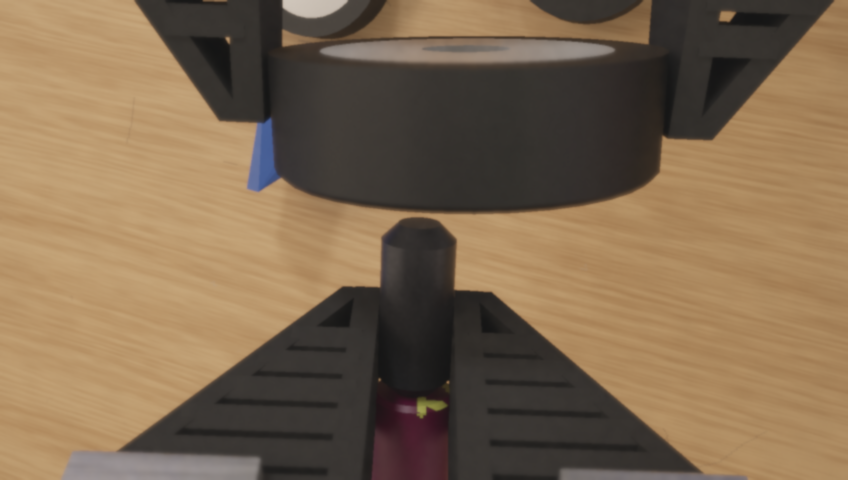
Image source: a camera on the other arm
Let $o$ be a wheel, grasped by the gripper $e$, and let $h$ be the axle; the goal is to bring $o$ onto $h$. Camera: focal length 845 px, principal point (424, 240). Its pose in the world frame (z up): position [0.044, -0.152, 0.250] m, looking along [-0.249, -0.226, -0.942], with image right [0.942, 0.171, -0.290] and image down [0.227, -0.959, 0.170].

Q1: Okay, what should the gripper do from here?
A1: Swing the wheel's rear end 3 degrees to the right, pivoting on its leading end. Move the wheel 5.0 mm to the left and 0.7 mm away from the viewer. Then push it straight on.

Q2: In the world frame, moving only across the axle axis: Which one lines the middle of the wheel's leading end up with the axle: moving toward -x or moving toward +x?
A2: -x

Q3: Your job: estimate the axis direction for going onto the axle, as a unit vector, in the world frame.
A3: [0.11, -0.99, -0.10]

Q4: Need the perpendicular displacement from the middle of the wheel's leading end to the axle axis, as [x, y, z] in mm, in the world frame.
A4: [-5.0, -0.6, 0.7]

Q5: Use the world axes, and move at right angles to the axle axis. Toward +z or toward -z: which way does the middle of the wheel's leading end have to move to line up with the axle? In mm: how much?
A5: 0.7 mm +z

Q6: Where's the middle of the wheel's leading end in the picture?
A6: (465, 165)

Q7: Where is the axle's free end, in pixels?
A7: (419, 222)

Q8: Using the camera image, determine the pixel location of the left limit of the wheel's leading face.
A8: (278, 165)

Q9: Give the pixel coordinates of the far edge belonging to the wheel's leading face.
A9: (463, 132)

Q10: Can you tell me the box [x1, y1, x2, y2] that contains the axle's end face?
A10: [398, 216, 440, 228]

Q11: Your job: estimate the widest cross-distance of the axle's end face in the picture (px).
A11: 42

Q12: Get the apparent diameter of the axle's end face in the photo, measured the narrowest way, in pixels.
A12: 12

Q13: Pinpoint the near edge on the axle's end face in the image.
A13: (418, 228)

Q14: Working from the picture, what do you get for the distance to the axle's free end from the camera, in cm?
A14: 10.0 cm

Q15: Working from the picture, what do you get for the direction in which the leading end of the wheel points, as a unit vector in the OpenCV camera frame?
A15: [0.01, 0.96, 0.30]

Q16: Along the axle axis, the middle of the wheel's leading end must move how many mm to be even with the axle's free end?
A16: 7.3 mm

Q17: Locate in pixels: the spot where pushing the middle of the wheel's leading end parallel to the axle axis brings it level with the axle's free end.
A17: (462, 226)
